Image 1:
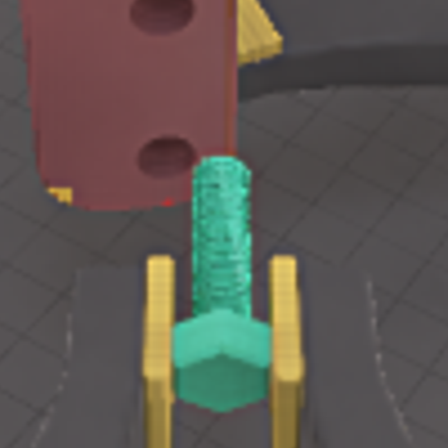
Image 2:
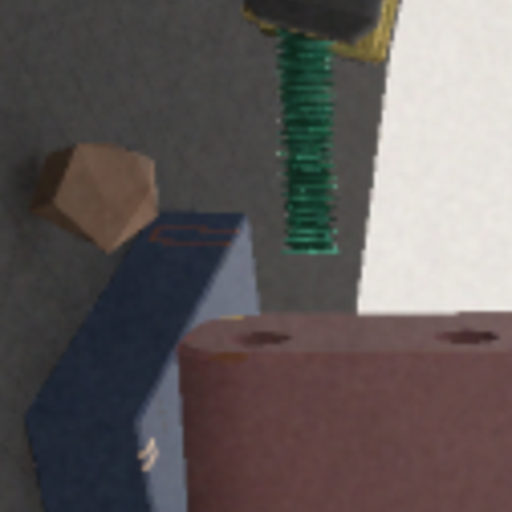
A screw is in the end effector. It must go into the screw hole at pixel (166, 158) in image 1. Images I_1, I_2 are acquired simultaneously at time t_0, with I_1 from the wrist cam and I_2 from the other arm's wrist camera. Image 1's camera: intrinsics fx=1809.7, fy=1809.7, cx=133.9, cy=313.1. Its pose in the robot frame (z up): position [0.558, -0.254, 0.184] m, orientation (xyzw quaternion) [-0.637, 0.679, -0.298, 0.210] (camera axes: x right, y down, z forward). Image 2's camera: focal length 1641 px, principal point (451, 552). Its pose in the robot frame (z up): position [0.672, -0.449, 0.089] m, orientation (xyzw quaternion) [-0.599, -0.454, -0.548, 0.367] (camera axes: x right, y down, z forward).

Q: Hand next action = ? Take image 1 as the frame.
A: Tilt the screw's rear end 7° right, pivoting on its tip. Move the screw 6 mm left and 6 mm farther from the camera. Then push it straight in.
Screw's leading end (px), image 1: (220, 174)
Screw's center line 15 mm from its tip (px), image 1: (221, 279)
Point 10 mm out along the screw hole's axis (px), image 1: (176, 222)
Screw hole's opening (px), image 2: (258, 338)
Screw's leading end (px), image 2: (309, 253)
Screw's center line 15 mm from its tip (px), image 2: (305, 94)
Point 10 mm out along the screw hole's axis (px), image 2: (253, 239)
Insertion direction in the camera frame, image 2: [0.01, 0.95, 0.32]
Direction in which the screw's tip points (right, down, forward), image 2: [0.01, 0.98, 0.20]
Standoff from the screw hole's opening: 9 mm
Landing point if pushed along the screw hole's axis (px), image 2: (313, 348)
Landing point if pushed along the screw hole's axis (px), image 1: (209, 114)
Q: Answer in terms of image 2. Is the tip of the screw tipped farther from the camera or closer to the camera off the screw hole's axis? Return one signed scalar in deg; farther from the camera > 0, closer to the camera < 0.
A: -7
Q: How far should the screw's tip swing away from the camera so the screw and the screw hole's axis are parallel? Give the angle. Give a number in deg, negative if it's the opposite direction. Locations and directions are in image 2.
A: 7
